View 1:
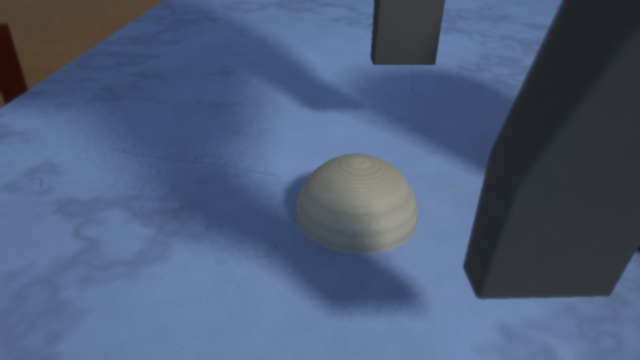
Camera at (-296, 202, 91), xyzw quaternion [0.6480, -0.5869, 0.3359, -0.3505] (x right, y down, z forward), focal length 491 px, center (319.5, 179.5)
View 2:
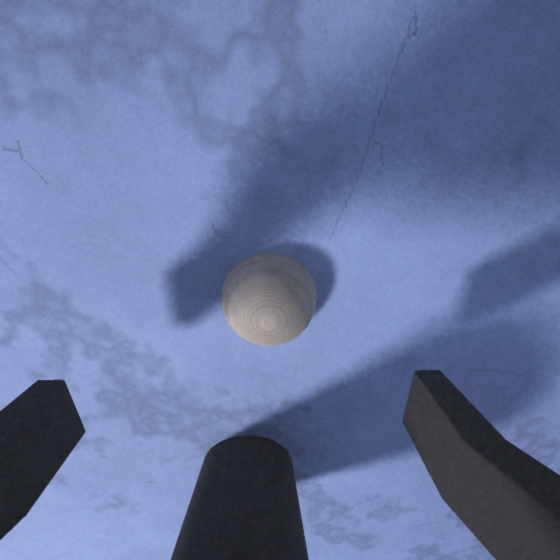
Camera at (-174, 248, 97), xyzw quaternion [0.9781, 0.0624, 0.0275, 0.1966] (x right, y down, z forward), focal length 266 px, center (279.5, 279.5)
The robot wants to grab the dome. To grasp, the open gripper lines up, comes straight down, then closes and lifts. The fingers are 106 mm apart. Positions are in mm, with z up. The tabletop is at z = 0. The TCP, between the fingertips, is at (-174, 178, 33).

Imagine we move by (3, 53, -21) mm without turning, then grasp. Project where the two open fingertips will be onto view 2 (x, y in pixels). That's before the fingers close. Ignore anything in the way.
(104, 229) and (437, 225)

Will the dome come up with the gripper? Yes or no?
No
